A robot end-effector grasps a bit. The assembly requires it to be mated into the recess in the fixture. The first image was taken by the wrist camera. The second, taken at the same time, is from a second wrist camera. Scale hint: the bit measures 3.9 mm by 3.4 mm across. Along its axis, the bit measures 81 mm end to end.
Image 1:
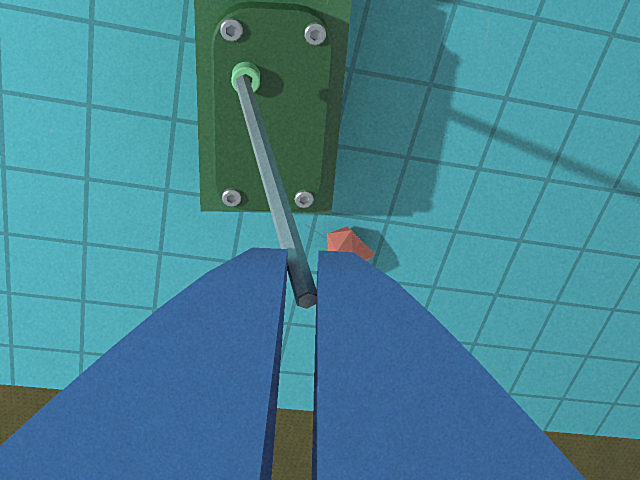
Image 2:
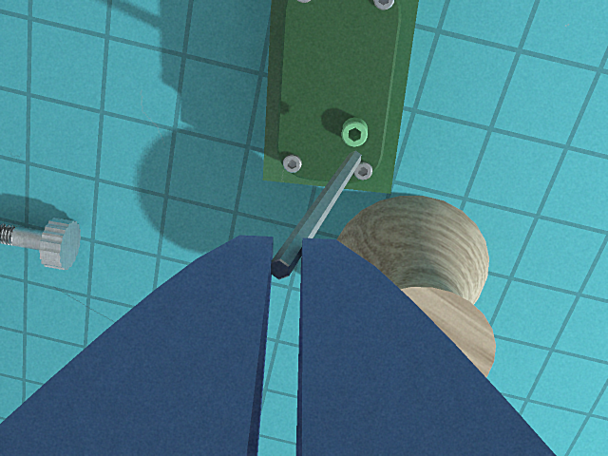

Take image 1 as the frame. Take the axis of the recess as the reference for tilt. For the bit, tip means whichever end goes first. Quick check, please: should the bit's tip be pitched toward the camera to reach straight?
No
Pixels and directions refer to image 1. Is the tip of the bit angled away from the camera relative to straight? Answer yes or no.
no
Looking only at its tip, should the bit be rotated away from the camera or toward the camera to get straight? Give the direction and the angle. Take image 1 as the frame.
Away from the camera, 5°
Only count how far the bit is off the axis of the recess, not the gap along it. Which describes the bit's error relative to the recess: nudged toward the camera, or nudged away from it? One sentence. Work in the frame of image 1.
It's nudged toward the camera.
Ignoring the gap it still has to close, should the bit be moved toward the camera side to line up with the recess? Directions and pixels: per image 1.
No
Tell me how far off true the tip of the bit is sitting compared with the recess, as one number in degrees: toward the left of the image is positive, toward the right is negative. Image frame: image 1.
8°
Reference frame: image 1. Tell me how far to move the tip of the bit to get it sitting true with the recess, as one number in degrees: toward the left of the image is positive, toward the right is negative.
-8°
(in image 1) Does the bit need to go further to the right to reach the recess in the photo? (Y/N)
Y
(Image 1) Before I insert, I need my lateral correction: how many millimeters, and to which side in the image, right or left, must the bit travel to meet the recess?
0.9 mm, right
